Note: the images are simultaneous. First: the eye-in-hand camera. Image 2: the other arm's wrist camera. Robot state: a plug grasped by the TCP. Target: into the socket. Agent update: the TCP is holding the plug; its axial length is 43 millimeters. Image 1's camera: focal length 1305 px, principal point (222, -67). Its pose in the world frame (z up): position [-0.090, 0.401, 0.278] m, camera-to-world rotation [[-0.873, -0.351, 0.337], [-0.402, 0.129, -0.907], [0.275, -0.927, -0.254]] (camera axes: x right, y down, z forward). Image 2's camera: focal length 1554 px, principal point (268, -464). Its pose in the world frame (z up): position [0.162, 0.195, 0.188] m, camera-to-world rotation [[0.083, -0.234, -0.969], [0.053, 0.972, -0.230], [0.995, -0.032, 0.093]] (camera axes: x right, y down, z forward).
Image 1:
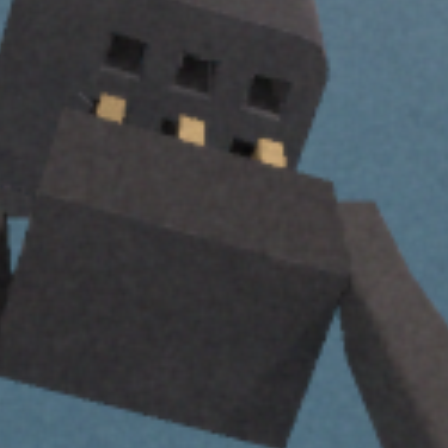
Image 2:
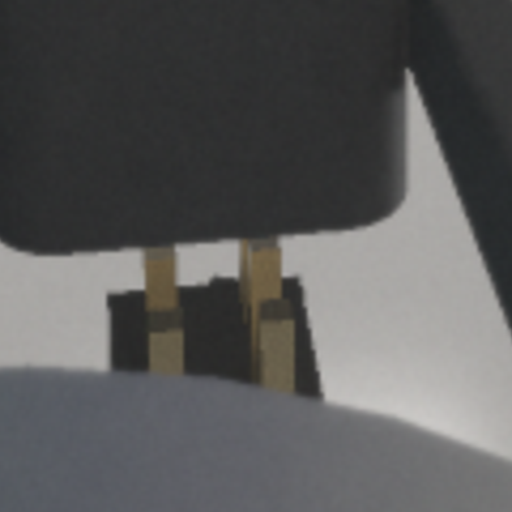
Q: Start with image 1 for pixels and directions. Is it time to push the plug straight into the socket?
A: Yes. It's lined up and straight, so push it straight in.
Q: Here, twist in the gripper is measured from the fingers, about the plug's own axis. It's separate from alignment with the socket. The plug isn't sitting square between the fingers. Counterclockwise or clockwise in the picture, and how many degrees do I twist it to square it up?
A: Counterclockwise, 18°
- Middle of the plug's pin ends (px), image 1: (178, 165)
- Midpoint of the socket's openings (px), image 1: (185, 108)
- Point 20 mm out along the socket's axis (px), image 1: (181, 160)
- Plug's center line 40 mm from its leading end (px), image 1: (166, 310)
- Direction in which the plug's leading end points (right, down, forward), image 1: [0.00, -0.26, 0.97]
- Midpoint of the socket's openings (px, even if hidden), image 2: (204, 64)
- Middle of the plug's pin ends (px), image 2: (211, 244)
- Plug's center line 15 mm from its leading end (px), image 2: (214, 358)
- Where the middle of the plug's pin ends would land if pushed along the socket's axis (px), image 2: (207, 66)
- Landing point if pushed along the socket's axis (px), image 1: (183, 106)
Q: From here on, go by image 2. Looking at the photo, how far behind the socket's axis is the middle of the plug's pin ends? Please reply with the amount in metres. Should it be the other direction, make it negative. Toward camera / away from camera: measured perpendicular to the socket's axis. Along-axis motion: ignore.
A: -0.0004
